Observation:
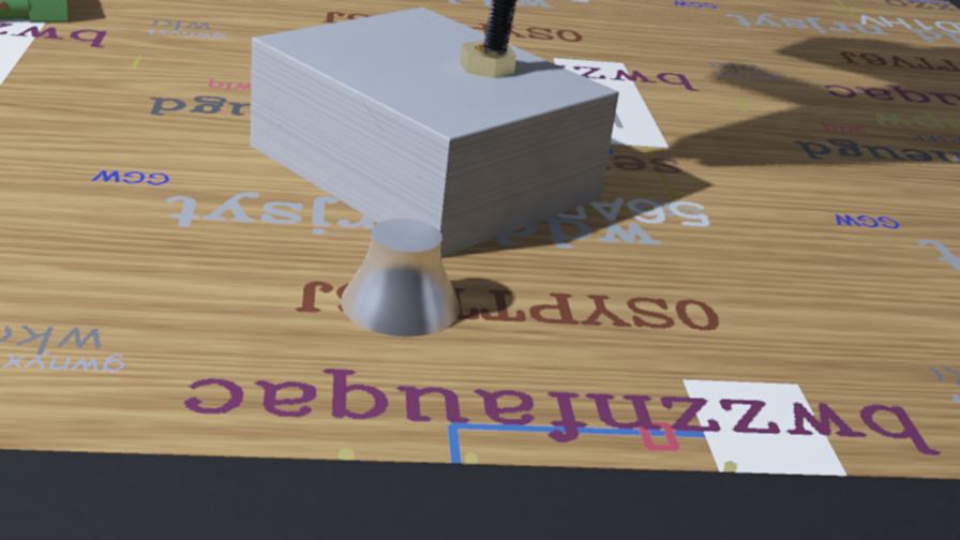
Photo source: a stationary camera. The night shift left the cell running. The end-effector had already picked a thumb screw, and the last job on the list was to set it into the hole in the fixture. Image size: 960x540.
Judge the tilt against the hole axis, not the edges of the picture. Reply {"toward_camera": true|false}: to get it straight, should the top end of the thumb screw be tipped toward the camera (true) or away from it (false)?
{"toward_camera": true}
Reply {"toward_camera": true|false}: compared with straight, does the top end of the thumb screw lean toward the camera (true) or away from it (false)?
{"toward_camera": false}
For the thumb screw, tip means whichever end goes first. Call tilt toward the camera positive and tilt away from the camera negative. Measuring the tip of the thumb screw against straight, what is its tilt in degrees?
+4°
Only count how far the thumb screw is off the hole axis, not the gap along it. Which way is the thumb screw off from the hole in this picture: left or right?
right
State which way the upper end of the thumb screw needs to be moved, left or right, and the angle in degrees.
Left, 4 degrees
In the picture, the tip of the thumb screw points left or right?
left
